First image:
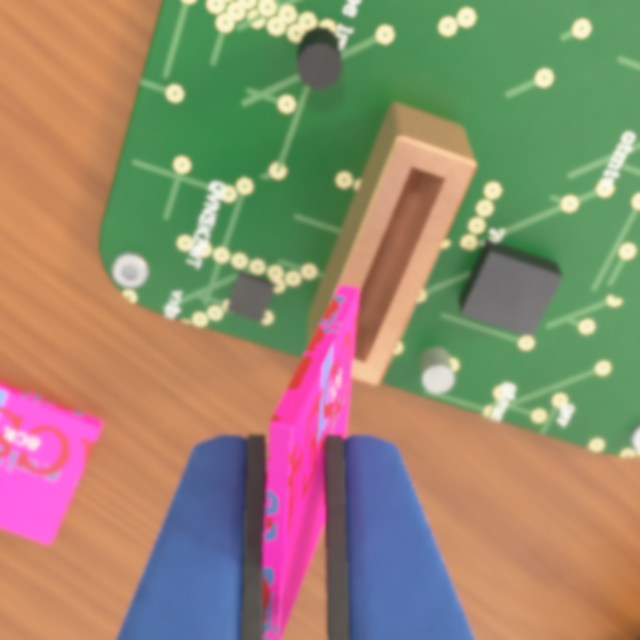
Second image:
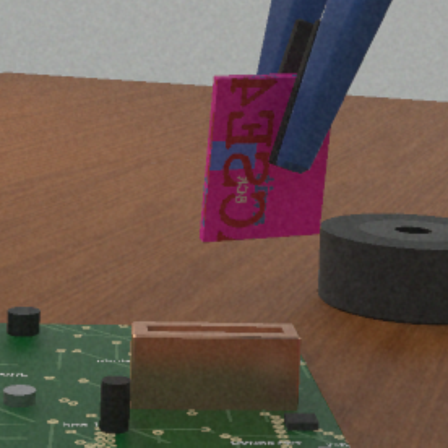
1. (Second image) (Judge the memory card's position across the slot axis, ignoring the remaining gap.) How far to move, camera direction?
2.8 mm away from the camera.
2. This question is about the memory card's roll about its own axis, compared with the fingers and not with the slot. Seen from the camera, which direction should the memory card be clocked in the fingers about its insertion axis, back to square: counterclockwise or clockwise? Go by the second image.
counterclockwise
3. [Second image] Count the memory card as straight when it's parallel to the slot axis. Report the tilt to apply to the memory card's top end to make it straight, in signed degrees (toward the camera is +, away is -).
-11.8°
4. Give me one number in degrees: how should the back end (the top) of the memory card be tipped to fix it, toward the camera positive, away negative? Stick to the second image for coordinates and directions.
-11.8°
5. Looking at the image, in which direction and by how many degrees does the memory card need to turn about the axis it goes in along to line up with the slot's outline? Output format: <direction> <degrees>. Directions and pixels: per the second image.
clockwise 16.0
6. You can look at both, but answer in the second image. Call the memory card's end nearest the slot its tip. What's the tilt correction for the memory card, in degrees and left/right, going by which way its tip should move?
2.9° right
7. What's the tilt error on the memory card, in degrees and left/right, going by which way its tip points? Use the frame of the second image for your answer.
2.9° left
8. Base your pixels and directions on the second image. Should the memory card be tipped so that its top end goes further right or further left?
left
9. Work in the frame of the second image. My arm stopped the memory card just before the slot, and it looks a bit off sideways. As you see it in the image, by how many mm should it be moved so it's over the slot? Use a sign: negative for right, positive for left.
+7.8 mm
